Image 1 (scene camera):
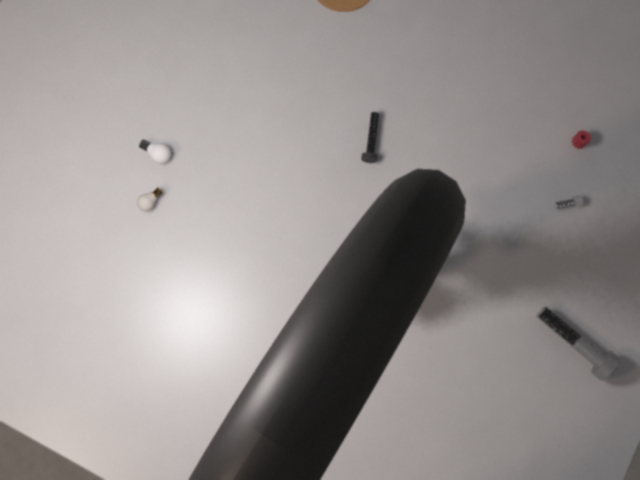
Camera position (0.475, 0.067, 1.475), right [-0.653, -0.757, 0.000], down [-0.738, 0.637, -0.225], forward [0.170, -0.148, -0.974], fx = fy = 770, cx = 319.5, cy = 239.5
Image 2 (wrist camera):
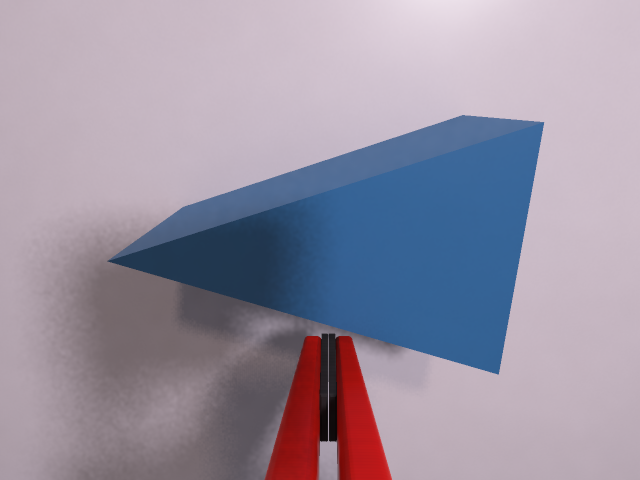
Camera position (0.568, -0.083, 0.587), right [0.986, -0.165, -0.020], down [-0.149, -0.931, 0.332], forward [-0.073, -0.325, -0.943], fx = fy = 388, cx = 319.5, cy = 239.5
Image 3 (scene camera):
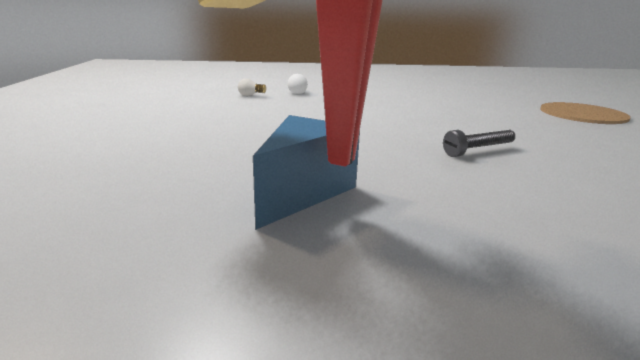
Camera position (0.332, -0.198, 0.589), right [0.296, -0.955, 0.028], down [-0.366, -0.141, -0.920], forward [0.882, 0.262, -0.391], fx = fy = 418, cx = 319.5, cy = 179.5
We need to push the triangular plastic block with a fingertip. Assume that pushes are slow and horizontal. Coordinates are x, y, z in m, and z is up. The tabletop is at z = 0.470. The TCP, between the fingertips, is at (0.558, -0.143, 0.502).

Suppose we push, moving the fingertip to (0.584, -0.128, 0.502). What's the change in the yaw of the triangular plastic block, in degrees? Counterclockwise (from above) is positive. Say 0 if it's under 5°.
25

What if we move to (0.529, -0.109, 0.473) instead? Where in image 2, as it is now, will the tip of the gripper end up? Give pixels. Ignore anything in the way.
(214, 215)

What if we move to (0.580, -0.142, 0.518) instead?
(425, 378)
